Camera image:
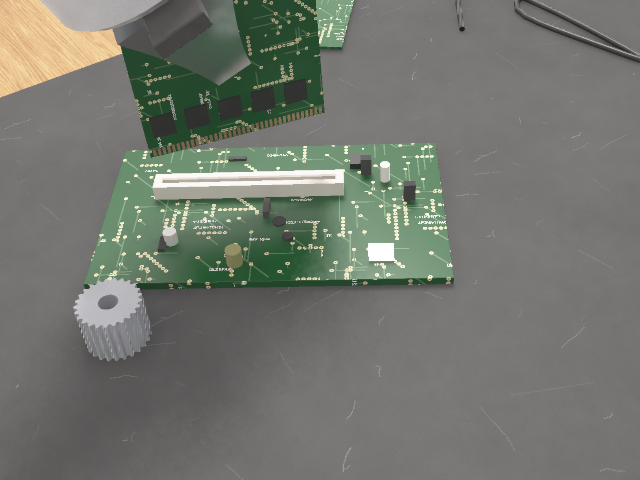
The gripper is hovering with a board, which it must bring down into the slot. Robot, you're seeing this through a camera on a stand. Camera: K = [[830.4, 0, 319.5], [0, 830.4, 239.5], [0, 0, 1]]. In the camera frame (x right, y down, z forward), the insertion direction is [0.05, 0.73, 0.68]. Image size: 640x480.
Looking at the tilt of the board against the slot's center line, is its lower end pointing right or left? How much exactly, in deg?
Right, 2 degrees
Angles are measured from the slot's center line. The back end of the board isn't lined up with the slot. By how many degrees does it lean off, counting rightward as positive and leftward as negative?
-2°
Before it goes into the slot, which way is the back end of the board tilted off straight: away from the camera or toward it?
The back end is tilted 2° toward the camera.
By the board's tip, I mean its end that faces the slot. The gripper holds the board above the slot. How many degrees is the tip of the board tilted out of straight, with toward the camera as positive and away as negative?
-2°
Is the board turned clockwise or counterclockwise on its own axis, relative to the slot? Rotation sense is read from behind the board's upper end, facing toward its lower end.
Counterclockwise
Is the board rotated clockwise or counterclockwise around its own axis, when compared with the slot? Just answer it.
Counterclockwise
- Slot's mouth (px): [248, 178]
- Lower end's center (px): [239, 134]
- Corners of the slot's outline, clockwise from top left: [164, 178], [333, 174], [333, 178], [164, 182]
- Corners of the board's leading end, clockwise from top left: [154, 155], [319, 112], [321, 114], [155, 157]
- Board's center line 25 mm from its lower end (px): [230, 84]
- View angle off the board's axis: 53 degrees
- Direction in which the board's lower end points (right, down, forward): [0.07, 0.71, 0.71]
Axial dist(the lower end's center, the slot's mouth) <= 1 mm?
No
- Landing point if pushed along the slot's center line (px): [245, 177]
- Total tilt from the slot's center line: 2 degrees
